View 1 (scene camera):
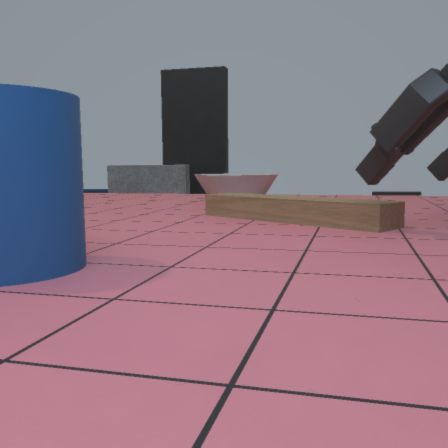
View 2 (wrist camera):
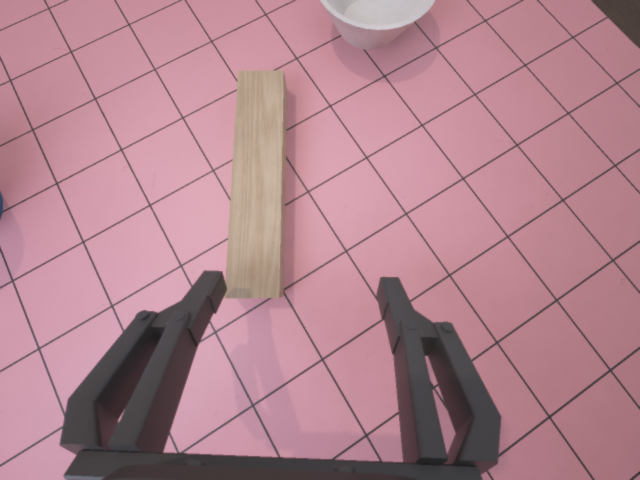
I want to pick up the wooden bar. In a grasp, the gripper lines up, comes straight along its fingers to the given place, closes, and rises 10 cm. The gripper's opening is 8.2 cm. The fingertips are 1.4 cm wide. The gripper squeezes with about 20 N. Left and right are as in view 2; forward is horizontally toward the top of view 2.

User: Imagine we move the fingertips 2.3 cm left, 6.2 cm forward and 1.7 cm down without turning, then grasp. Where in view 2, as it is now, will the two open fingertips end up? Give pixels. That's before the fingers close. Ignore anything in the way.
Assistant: (207, 183) and (333, 188)

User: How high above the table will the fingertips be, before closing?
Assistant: 1.7 cm

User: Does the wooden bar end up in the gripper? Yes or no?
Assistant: Yes
